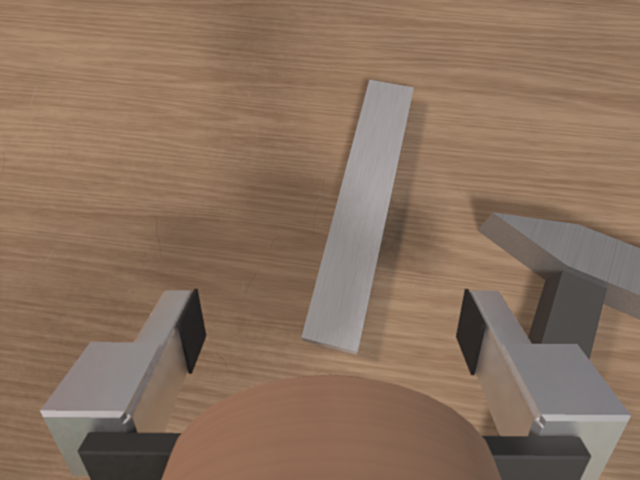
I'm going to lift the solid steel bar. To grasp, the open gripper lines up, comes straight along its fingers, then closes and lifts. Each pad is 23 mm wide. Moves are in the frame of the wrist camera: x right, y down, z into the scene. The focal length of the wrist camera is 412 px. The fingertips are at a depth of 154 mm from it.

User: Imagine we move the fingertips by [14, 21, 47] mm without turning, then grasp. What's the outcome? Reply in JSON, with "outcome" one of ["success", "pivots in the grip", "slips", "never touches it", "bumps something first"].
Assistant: {"outcome": "slips"}

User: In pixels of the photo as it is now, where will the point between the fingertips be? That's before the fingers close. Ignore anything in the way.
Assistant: [356, 339]

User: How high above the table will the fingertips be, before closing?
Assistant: 16 mm

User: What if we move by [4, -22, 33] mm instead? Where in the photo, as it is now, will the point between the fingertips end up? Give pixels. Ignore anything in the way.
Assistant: [336, 251]

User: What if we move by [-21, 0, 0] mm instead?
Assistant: [273, 312]

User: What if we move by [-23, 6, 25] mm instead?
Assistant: [274, 316]

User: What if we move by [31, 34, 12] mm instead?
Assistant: [407, 391]
